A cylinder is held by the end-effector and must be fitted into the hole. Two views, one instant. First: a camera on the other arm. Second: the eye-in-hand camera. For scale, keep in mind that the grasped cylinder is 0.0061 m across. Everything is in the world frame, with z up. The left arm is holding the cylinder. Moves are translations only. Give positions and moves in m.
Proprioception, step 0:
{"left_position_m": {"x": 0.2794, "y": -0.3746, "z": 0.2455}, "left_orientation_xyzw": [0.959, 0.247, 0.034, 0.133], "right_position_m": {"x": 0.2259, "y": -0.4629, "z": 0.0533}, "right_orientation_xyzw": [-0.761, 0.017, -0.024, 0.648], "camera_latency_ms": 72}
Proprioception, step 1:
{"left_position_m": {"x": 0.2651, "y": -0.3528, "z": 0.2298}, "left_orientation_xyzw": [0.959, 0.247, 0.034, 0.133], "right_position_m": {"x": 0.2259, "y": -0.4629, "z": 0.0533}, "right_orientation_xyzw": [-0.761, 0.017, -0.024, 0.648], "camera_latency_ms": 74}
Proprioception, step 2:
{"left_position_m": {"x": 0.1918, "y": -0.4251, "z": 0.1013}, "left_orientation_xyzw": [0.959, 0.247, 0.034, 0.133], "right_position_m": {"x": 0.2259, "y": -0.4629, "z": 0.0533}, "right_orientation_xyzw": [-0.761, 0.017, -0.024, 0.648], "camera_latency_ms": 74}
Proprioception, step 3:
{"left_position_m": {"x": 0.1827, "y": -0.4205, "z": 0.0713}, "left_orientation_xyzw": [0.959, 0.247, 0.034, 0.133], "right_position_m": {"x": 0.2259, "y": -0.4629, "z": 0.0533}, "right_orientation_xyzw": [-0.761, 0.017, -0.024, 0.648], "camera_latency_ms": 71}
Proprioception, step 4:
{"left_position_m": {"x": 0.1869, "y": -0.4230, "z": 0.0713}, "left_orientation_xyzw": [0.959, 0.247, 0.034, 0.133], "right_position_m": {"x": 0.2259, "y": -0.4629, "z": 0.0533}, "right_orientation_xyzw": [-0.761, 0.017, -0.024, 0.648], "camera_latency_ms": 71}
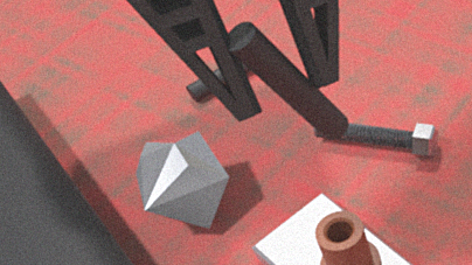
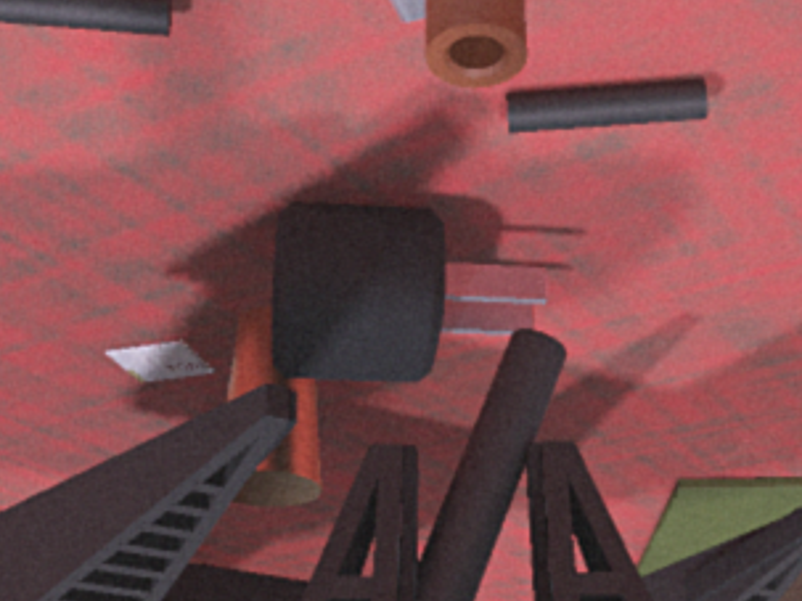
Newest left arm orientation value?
[0.959, 0.247, 0.034, 0.133]
